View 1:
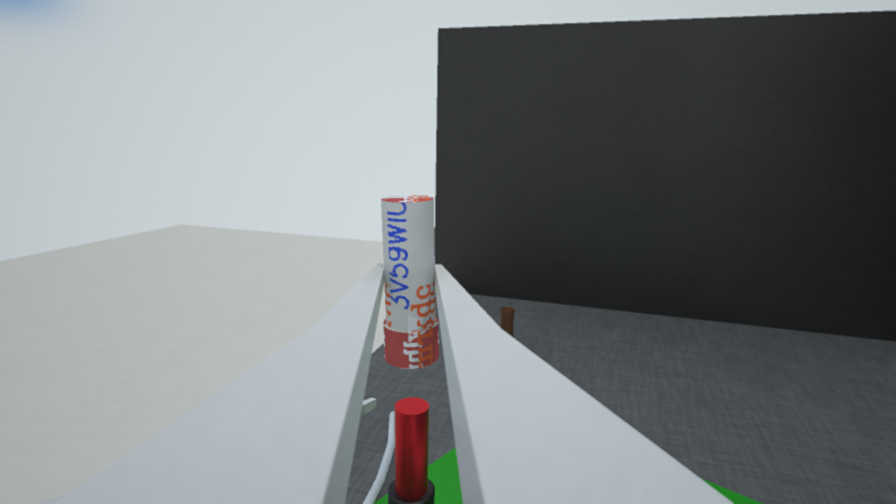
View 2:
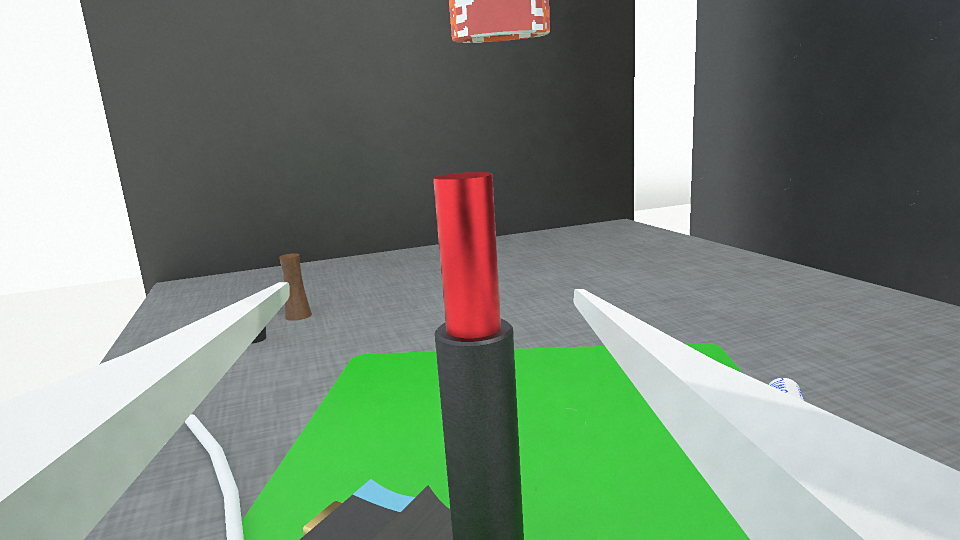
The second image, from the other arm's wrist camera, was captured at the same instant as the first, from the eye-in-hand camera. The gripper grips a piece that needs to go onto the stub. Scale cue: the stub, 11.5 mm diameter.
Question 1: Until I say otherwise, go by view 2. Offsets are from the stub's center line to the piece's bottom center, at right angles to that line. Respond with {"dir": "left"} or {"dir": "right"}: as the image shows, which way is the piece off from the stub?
{"dir": "right"}
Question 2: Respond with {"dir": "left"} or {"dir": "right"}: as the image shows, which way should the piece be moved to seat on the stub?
{"dir": "left"}
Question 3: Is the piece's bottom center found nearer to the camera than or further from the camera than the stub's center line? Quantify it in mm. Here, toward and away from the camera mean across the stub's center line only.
10 mm nearer
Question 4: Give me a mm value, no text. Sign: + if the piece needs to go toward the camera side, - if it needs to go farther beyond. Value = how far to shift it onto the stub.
-10
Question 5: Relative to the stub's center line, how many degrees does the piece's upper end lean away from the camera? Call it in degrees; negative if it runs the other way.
-2
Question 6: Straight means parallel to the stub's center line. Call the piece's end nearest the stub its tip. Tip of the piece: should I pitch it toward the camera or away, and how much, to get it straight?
Toward, 2°
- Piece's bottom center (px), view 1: (412, 356)
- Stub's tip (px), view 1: (411, 405)
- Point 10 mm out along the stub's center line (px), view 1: (412, 378)
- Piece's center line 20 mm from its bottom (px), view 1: (410, 293)
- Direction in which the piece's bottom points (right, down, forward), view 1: [0.01, 0.97, 0.25]
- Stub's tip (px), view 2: (462, 175)
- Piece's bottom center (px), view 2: (500, 37)
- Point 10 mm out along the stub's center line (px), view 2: (459, 122)
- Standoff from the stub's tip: 23 mm
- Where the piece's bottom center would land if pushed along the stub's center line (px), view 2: (508, 178)
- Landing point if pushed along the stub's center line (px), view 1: (411, 426)
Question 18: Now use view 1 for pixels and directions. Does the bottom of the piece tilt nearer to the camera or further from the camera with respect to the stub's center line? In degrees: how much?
1° further
